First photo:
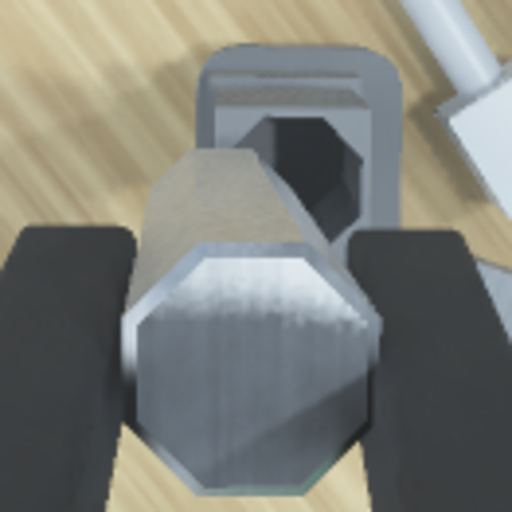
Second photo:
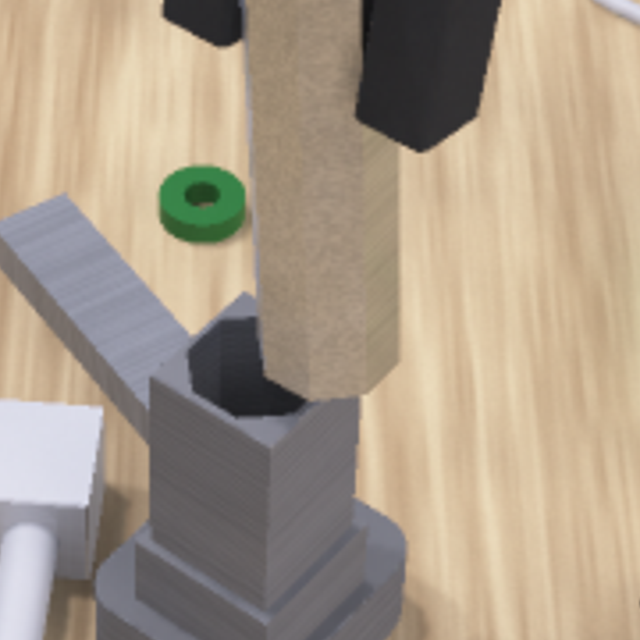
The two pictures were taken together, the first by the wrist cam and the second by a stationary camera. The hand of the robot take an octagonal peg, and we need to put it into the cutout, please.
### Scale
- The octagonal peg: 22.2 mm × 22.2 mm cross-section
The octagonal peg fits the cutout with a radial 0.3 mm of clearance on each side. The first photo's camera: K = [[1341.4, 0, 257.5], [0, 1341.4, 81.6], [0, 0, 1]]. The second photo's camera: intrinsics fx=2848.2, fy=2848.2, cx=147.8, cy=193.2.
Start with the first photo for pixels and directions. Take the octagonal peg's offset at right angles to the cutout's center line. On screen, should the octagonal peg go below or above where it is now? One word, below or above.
above
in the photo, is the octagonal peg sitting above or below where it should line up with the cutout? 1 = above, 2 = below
2
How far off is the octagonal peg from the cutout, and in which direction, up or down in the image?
3.9 mm down
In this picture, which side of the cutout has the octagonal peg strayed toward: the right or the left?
It has strayed toward the left.
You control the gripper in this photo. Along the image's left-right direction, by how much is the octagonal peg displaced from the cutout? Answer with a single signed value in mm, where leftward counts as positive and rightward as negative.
+11.6 mm
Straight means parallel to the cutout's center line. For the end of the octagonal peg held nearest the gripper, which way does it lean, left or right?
right
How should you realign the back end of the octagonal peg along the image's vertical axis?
Tilt it down
